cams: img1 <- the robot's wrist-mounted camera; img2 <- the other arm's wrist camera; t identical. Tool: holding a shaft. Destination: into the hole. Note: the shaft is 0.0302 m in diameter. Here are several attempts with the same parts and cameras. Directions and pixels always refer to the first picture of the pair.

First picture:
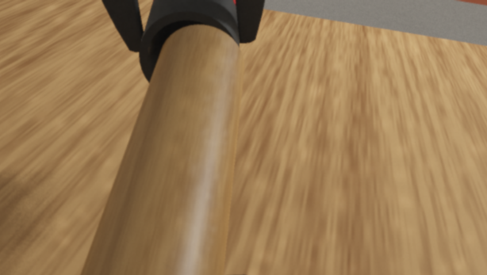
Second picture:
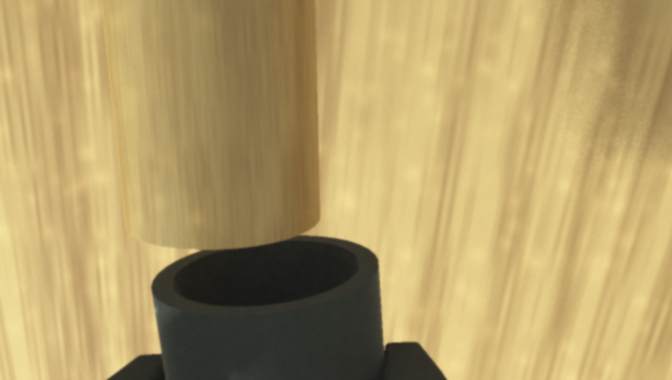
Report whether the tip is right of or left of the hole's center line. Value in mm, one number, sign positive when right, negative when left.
+5
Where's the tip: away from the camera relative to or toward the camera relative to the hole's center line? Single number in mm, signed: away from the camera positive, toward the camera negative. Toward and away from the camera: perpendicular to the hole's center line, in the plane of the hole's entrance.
-3
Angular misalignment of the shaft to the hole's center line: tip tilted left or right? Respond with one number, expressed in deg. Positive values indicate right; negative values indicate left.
+3
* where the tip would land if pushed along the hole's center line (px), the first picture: [203, 53]

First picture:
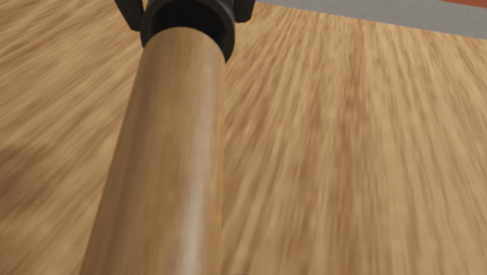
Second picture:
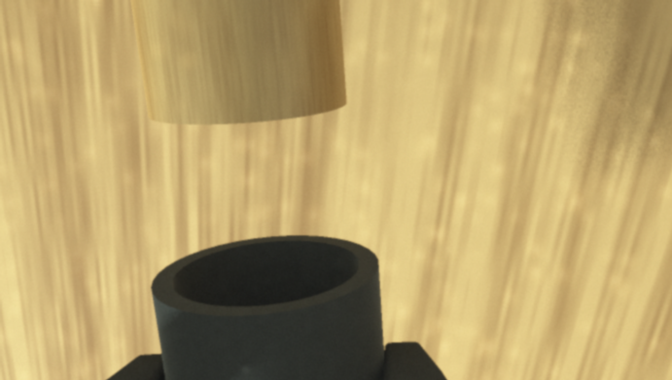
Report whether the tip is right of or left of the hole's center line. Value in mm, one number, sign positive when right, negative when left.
0
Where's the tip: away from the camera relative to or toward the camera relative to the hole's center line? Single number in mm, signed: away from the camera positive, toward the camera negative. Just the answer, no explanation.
0
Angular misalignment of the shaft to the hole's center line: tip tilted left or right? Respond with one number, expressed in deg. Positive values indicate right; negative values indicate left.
0
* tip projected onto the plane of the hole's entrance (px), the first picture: [187, 37]

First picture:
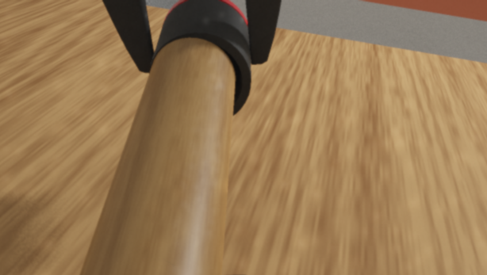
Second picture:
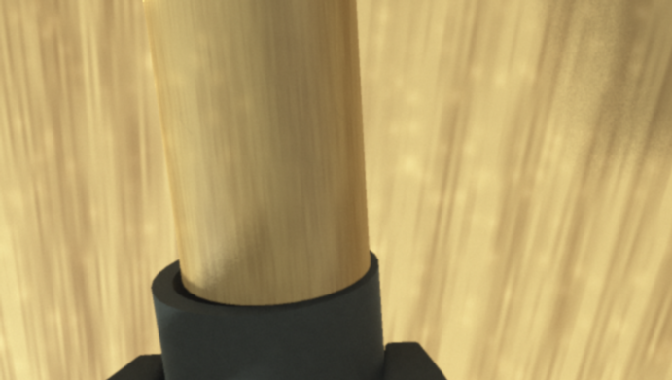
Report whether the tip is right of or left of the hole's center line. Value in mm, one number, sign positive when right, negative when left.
-3
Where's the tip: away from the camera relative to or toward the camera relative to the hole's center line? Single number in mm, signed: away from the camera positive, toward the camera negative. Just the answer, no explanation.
-2
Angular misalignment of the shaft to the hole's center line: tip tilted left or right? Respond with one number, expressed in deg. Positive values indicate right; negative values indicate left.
+1
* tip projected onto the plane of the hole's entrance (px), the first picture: [193, 76]

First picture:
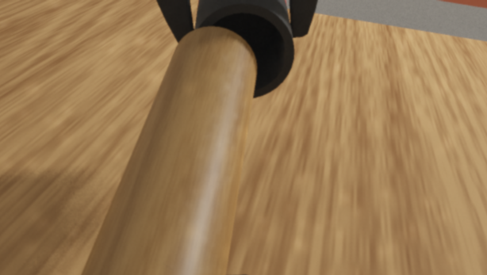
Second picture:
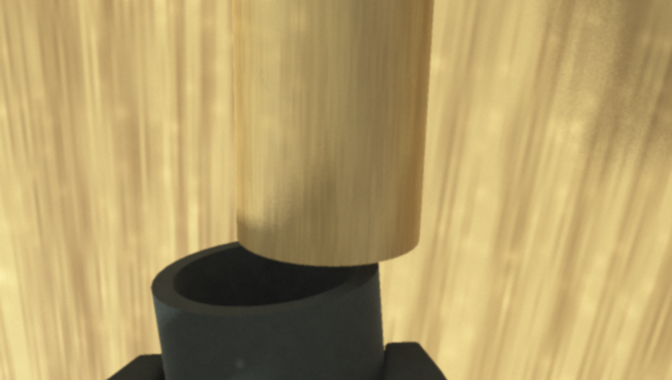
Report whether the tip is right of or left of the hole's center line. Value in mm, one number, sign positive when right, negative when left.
-10
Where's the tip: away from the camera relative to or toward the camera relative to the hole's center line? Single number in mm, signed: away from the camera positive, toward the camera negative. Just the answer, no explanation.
+3
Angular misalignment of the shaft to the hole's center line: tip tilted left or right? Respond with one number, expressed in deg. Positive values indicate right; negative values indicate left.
+6
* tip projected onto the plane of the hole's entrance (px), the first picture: [215, 60]
